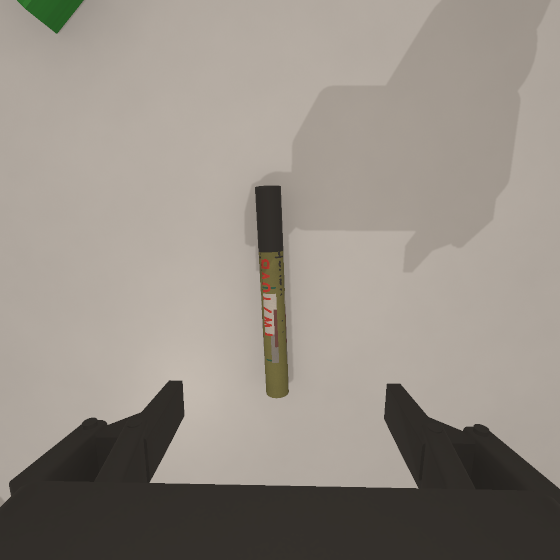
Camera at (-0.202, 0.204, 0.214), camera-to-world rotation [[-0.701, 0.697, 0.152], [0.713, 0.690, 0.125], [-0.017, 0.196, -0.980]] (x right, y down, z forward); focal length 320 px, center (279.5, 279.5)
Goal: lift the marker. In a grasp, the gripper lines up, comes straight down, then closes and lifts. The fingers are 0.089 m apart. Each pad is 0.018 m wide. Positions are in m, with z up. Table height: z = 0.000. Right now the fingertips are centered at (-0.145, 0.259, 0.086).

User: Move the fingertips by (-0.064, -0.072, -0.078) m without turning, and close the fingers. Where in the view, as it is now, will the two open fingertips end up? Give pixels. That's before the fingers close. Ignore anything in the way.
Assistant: (203, 188) and (347, 188)

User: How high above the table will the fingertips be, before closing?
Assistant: 0.009 m

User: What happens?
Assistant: It's held firmly, and lifts cleanly.

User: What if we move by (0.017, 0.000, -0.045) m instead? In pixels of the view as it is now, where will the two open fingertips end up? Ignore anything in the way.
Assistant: (188, 374) and (339, 377)

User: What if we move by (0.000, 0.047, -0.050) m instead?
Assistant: (266, 402) and (412, 404)

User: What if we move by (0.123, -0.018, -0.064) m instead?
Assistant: (76, 444) and (204, 447)

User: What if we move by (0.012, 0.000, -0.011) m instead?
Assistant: (174, 401) and (359, 404)
